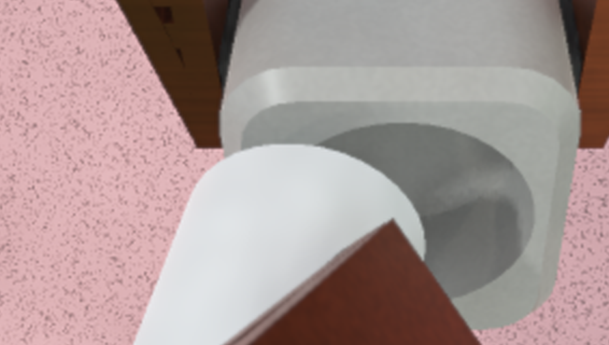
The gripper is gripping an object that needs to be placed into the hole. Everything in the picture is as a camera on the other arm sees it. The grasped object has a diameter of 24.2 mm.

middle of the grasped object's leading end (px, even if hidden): (306, 234)
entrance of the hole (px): (402, 222)
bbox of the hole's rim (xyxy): [270, 123, 534, 305]
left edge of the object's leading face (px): (193, 222)
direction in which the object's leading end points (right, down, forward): [0.10, -0.65, 0.75]
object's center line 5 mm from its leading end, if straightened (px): (302, 272)
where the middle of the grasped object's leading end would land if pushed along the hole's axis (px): (309, 194)
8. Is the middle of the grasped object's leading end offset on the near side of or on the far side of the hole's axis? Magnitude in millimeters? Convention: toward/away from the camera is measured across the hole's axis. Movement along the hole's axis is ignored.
near side, 3.7 mm
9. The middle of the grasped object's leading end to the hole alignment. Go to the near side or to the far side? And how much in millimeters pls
far side, 3.7 mm
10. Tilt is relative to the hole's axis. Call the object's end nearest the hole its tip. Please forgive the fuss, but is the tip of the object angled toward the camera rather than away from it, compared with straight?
No
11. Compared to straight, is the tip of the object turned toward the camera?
No
